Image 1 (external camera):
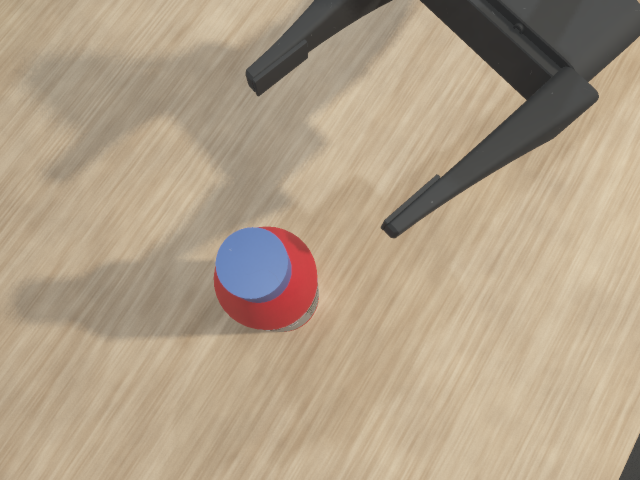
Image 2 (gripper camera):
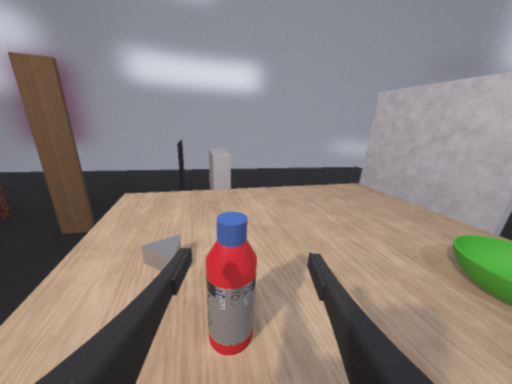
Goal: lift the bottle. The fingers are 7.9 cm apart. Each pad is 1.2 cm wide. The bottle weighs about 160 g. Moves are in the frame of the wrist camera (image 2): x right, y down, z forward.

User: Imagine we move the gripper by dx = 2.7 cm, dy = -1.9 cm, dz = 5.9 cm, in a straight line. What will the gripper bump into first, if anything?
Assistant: The bottle

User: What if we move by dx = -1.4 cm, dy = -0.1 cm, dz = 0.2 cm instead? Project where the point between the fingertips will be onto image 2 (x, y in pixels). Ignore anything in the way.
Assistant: (230, 254)

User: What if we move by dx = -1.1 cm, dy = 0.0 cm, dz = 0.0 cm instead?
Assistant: (234, 256)

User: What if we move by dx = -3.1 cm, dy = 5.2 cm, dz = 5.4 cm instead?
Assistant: (219, 292)

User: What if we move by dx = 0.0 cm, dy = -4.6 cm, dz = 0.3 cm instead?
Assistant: (250, 188)
